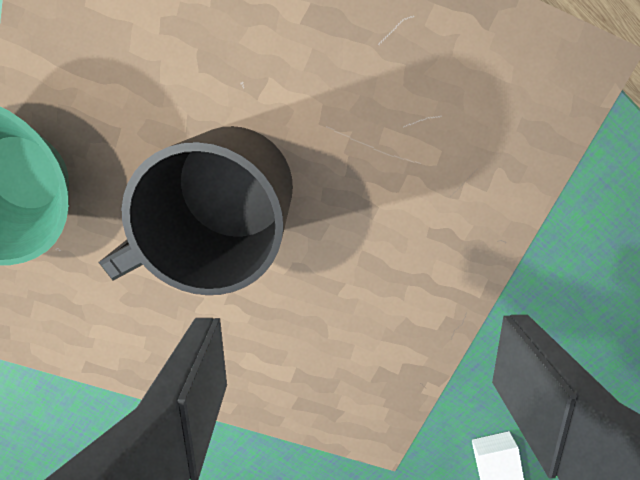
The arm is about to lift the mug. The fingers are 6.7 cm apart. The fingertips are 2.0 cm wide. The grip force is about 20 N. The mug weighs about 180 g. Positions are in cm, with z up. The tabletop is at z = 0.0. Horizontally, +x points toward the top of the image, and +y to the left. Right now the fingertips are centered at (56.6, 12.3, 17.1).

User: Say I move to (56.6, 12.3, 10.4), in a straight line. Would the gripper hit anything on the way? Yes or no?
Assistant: No

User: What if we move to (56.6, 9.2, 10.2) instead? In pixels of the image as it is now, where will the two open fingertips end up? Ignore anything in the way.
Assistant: (337, 248) and (503, 247)

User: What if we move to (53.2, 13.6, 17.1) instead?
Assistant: (188, 457) and (432, 454)
